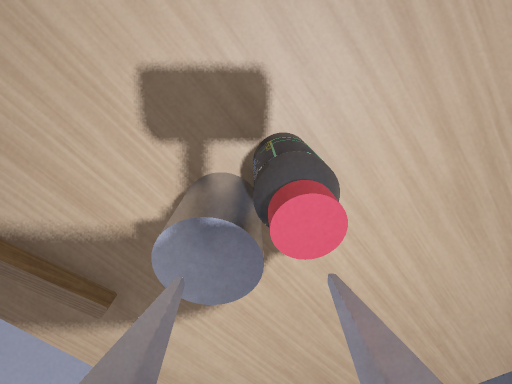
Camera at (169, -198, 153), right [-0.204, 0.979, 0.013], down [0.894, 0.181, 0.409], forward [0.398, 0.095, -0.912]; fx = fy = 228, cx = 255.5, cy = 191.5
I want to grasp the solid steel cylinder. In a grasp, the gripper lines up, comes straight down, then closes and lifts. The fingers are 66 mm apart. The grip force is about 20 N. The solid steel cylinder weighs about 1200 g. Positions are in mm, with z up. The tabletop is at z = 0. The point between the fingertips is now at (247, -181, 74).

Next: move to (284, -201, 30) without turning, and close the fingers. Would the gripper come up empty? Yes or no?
Yes

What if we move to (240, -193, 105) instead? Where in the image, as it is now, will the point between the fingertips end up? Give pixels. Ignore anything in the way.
(225, 331)

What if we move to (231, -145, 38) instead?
(320, 221)

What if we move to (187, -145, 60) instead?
(368, 161)

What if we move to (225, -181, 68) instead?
(266, 232)
